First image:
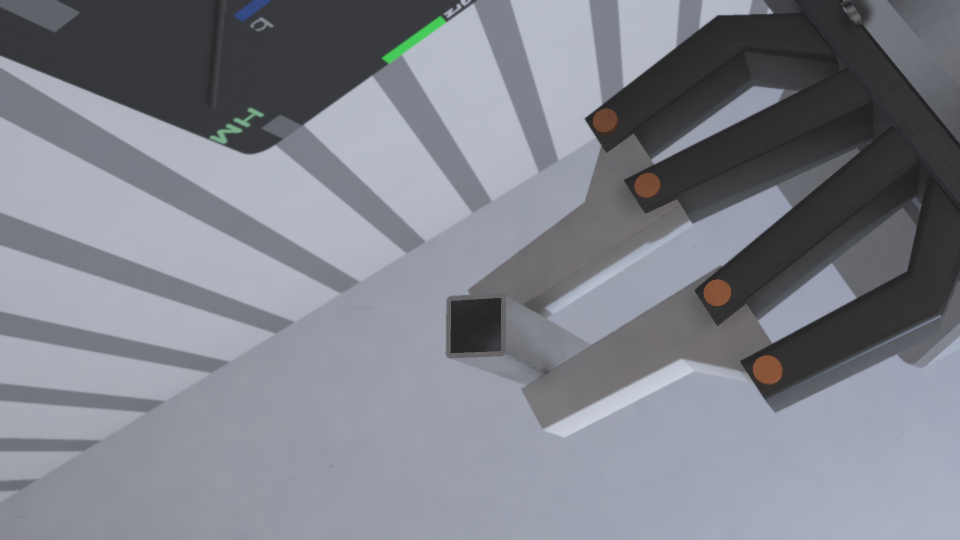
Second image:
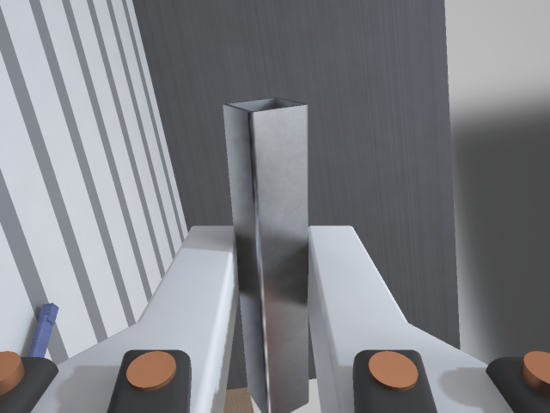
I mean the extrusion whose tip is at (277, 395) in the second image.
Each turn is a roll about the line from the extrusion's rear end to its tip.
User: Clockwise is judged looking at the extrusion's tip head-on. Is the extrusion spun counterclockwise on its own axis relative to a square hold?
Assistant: No

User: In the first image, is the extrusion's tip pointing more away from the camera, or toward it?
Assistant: Toward

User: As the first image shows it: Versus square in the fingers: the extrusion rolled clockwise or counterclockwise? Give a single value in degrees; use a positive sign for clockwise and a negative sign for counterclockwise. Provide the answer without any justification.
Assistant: 29
